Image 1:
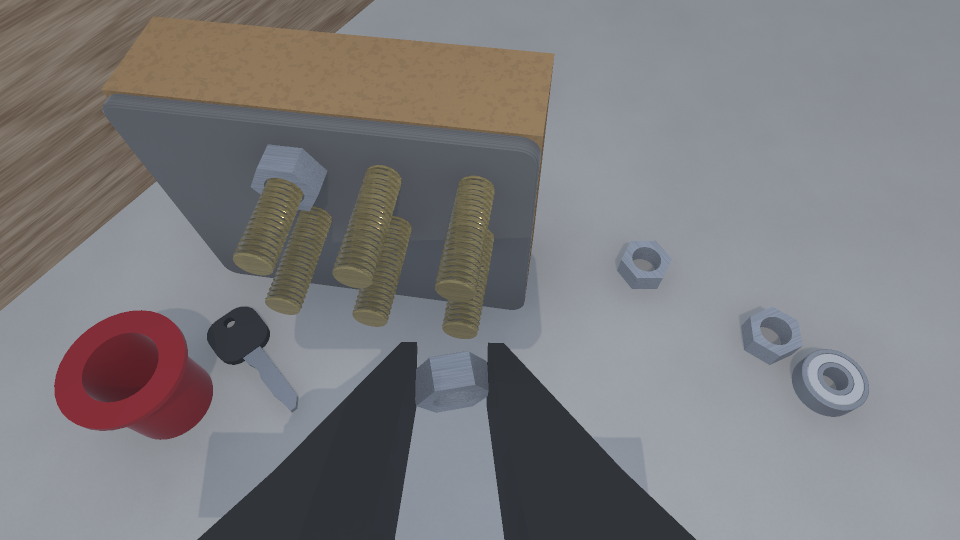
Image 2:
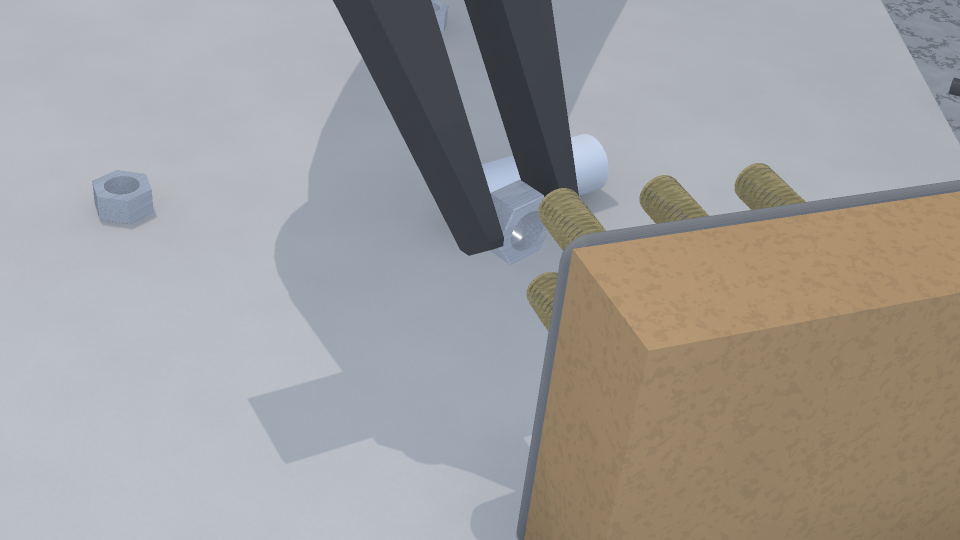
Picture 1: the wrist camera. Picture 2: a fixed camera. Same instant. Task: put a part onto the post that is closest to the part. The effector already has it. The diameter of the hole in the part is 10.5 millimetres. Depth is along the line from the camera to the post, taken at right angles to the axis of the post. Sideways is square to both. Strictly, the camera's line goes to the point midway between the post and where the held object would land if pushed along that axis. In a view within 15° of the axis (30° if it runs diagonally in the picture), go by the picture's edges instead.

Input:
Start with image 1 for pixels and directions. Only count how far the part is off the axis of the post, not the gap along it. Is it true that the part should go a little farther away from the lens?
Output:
Yes

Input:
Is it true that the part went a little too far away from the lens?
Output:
No

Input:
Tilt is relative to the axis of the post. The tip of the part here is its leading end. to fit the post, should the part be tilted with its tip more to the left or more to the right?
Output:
right

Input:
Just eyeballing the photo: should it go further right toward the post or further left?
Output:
It should go further right.

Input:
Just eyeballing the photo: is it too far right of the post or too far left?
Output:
It's too far left.

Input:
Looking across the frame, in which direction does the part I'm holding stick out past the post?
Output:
To the left.
